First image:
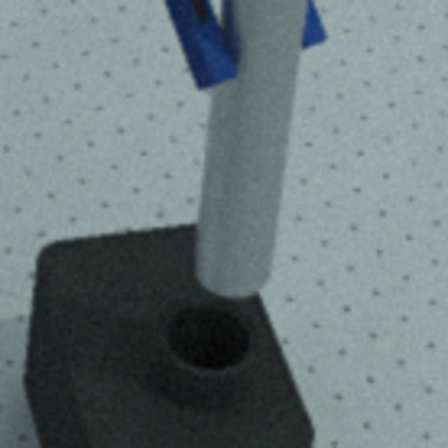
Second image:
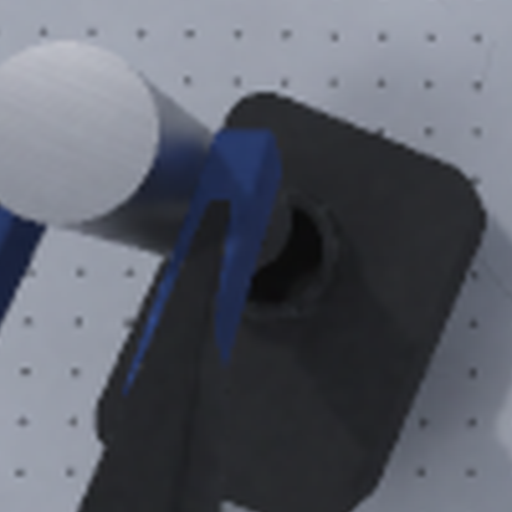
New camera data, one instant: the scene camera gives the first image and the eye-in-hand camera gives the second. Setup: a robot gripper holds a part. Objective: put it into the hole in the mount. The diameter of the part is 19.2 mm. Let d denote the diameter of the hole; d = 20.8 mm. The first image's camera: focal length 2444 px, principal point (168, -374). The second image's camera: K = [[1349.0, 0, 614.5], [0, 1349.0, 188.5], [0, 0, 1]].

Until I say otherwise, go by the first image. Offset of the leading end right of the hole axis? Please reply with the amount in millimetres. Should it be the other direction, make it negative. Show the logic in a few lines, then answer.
Leading end at (232, 266), hole at (208, 333)
Gap along the axis ≈ 26.0 mm
Pushed straight in, it lands at (219, 342)
Its miss has a component of 12.2 px right
Scale that way ≈ 4.04 px/mm
Offset = 12.2 / 4.04 = 3.0 mm
Answer: 3.0
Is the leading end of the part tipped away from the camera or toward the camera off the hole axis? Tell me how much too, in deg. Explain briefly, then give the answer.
Leading end at (232, 266)
50 mm back along its center line: (250, 115)
If it were straight, that would be at (258, 111)
The difference has a component of 5.7 px toward the camera
At about 2.9 px/mm, that's 5.7 / 2.9 = 2.0 mm
Its rear end leans asin(2.0 / 50) = 2° that way, so its leading end points away from the camera
Answer: Away, 2 degrees
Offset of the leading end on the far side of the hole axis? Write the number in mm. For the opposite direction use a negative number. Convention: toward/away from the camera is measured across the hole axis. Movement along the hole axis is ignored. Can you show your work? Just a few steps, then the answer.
The first image: leading end at (232, 266), hole at (208, 333)
The second image: leading end at (236, 220), hole at (268, 251)
Let g be the gap along the axis, d the offset away from the first image's camera, and s the offset to the right in the first image
s ≈ 3.0 mm
In the first image it looks 16.2 mm out along the axis: 0.69 g + 0.72 d = 16.2
In the second image it looks -3.6 mm across the axis (down is positive): 0.88 d - 0.48 s = -3.6
Solving: g = 26.0 mm, d = -2.5 mm
Answer: -2.5
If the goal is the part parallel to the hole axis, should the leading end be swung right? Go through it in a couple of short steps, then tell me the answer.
Leading end at (232, 266)
50 mm back along its center line: (250, 115)
If it were straight, that would be at (258, 111)
The difference has a component of 6.9 px left
At about 4.33 px/mm, that's 6.9 / 4.33 = 1.6 mm
Its rear end leans asin(1.6 / 50) = 2° that way, so its leading end points right
Answer: No
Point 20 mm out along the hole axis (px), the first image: (218, 275)
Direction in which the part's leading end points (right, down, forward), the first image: [-0.07, 0.84, 0.54]
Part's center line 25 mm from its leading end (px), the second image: (208, 205)
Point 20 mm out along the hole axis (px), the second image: (245, 244)
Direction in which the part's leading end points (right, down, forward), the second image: [-0.10, 0.11, 0.99]
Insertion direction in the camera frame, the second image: [-0.05, 0.11, 0.99]
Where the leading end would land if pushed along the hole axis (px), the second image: (267, 231)
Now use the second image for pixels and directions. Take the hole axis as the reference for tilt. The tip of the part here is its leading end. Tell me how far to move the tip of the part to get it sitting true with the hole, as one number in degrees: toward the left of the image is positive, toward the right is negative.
-3°
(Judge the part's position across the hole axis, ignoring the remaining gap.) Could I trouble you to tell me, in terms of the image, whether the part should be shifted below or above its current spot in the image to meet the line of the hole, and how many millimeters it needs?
Below, 3.9 mm
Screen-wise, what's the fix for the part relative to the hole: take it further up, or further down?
Take it further down on the screen.
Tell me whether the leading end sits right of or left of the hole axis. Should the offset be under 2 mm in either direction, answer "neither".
neither
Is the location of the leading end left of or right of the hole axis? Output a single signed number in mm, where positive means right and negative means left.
-0.4
